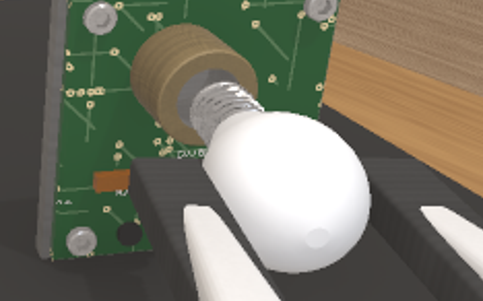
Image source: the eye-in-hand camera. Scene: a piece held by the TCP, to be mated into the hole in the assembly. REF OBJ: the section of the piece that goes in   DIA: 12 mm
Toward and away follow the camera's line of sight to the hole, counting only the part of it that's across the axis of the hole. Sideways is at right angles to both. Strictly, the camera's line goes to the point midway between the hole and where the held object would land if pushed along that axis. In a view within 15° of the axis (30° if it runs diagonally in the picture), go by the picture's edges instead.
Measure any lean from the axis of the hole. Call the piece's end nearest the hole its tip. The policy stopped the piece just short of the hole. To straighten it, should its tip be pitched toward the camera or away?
Its tip should be pitched toward the camera.
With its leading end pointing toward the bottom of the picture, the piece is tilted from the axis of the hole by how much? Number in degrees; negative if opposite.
-6
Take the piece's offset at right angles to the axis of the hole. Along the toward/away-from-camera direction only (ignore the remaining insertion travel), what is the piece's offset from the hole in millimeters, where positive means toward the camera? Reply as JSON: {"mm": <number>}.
{"mm": -0.8}
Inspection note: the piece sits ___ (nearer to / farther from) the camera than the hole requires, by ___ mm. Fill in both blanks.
Farther from, 0.8 mm
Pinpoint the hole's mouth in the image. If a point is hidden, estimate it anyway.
[209, 99]
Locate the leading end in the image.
[220, 109]
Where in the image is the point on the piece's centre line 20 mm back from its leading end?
[264, 167]
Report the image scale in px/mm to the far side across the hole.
4.4
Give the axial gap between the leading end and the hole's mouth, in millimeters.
3.1
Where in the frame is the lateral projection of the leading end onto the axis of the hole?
[217, 107]
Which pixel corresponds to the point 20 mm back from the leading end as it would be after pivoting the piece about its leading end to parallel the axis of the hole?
[283, 167]
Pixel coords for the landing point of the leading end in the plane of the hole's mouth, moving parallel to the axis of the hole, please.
[212, 101]
